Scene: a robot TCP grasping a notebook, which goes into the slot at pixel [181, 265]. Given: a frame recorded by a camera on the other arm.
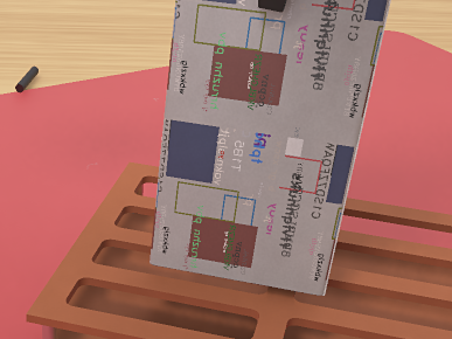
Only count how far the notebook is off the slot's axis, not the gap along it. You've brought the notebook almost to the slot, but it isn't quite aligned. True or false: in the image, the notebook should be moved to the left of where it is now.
True
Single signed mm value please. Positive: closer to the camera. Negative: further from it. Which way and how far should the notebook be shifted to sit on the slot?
-3
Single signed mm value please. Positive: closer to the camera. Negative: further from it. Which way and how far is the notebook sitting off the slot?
3
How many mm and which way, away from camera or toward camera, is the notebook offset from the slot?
3 mm toward the camera.
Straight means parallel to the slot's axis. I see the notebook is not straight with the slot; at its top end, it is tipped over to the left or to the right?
It is tipped to the right.
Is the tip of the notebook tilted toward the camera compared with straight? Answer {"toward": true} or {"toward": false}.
{"toward": true}
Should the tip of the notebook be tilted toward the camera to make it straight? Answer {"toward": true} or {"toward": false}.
{"toward": false}
